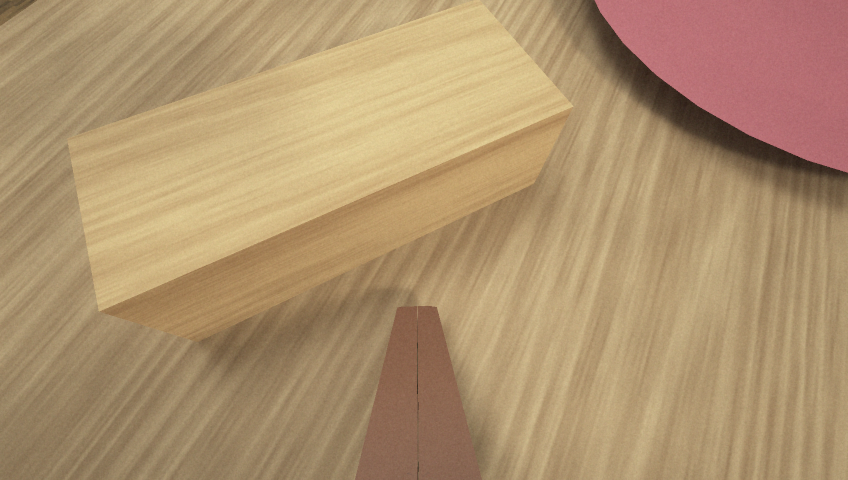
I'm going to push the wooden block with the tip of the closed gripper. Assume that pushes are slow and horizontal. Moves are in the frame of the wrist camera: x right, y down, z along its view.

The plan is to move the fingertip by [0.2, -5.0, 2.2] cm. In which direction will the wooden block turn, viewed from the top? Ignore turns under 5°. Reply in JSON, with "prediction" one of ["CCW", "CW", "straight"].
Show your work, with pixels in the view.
The push goes from [417, 315] to [423, 160].
In the view, it goes mostly up.
The center of mass is at [342, 165]. Projected to the push's height, it's at [349, 188].
The push's line passes right of the center of mass.
Pushing up, right of the center of mass, turns it counterclockwise.
Answer: {"prediction": "CCW"}
